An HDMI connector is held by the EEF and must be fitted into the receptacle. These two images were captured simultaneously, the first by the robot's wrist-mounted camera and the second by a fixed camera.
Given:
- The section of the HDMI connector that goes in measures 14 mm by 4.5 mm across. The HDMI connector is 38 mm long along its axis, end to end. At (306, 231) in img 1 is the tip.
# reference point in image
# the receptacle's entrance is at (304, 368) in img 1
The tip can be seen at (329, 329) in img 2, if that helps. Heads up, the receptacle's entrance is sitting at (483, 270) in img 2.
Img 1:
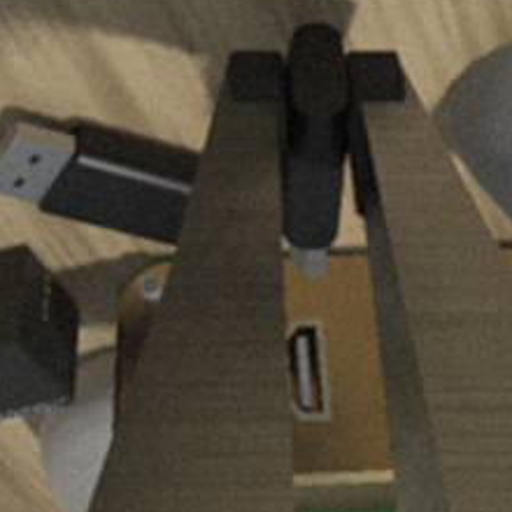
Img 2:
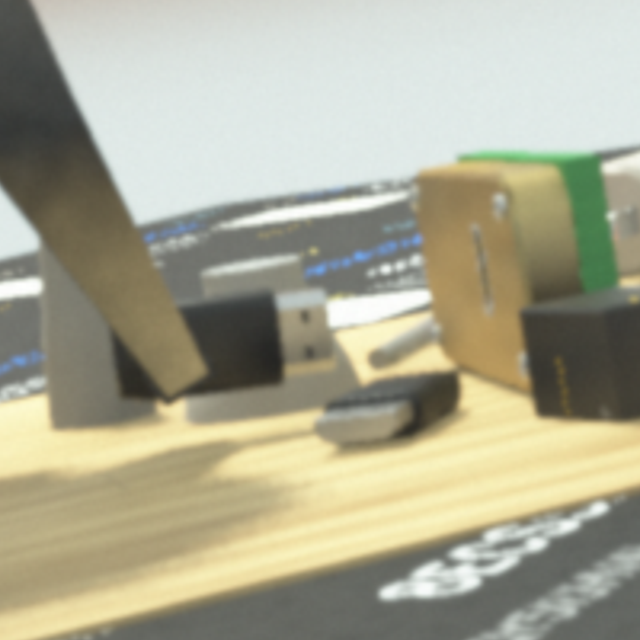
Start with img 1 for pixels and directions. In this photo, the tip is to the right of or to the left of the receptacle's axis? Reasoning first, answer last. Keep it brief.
Tip at (306, 231), receptacle at (304, 368)
Gap along the axis ≈ 28.8 mm
Pushed straight in, it lands at (301, 335)
Its miss has a component of 4.4 px left
Scale that way ≈ 6.39 px/mm
Offset = 4.4 / 6.39 = 0.7 mm
Answer: Left
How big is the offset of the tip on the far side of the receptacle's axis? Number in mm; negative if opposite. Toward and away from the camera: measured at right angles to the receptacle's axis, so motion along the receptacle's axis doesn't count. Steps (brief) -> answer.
Img 1: tip at (306, 231), receptacle at (304, 368)
Img 2: tip at (329, 329), receptacle at (483, 270)
Let g be the gap along the axis, d the offset away from img 1's camera, and s the offset to the right in img 1
s ≈ -0.7 mm
In img 1 it looks 18.4 mm out along the axis: 0.47 g + 0.88 d = 18.4
In img 2 it looks 28.2 mm out along the axis: 0.98 g + 0.04 d + 0.2 s = 28.2
Solving: g = 28.7 mm, d = 5.6 mm
Answer: 5.6
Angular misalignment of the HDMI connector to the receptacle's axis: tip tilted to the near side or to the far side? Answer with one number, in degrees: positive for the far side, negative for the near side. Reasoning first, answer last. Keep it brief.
Tip at (306, 231)
30 mm back along its center line: (315, 105)
If it were straight, that would be at (312, 96)
The difference has a component of 8.4 px to the near side
At about 6.14 px/mm, that's 8.4 / 6.14 = 1.4 mm
Its tail end leans asin(1.4 / 30) = 3° that way, so its tip points to the far side
Answer: 3
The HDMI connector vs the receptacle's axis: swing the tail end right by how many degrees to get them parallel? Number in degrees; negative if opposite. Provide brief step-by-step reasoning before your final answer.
Tip at (306, 231)
30 mm back along its center line: (315, 105)
If it were straight, that would be at (312, 96)
The difference has a component of 3.7 px right
At about 7.85 px/mm, that's 3.7 / 7.85 = 0.5 mm
Its tail end leans asin(0.5 / 30) = 1° that way, so its tip points left
Answer: -1
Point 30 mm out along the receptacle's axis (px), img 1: (309, 260)
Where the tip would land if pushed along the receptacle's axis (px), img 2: (488, 300)
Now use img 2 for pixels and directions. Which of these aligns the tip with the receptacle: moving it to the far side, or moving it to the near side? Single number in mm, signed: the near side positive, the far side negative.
0.4
